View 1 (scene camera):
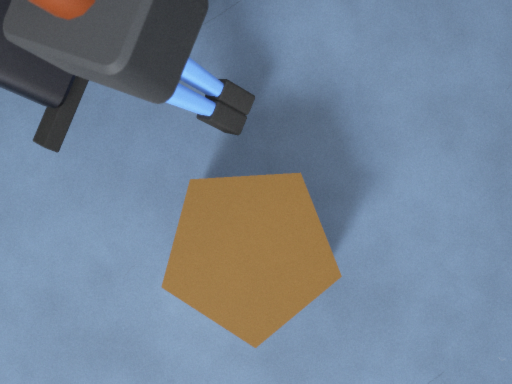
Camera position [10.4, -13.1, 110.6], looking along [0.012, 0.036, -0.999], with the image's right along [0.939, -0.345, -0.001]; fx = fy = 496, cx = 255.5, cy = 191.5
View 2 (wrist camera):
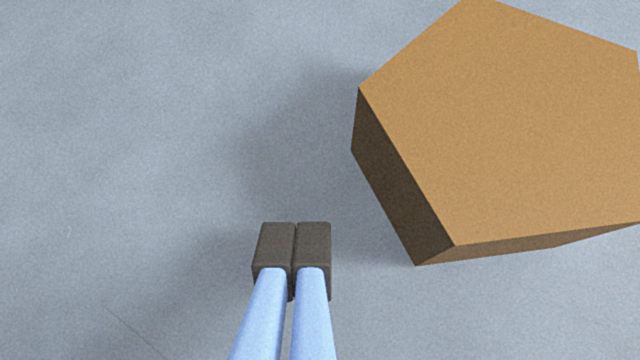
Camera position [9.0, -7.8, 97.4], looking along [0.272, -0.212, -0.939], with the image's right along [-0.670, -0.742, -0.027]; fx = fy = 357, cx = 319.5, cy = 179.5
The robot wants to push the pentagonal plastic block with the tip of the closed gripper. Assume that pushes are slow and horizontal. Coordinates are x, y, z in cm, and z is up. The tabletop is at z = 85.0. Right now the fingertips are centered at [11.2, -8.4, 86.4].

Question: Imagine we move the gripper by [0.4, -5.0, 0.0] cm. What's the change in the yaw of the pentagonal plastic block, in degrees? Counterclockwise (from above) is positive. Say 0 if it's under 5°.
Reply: -23

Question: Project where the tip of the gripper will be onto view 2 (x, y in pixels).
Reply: [399, 134]

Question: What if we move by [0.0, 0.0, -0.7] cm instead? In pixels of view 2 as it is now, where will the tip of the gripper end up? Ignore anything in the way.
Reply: [299, 243]

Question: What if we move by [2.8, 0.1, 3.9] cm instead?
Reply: [197, 120]
